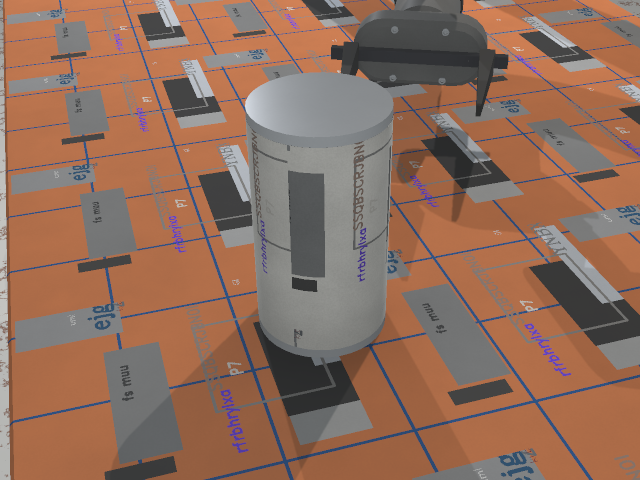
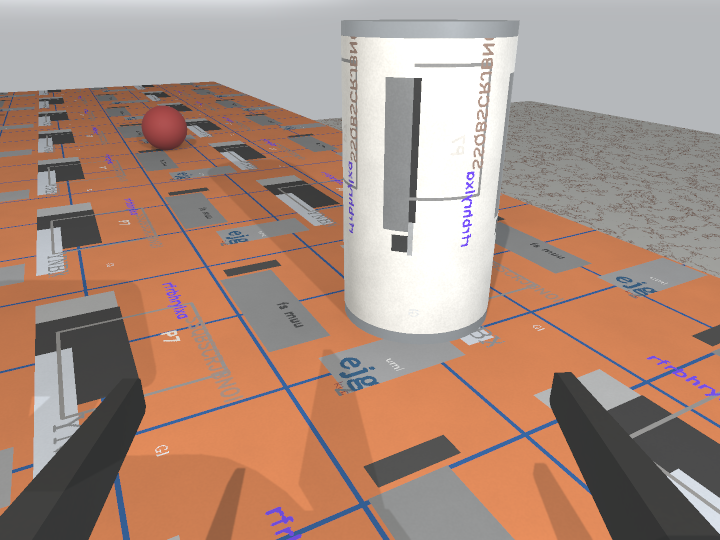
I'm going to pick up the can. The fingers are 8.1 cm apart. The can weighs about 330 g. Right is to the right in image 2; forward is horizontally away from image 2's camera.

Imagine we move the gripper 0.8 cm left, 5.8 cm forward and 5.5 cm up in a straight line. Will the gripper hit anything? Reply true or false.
false
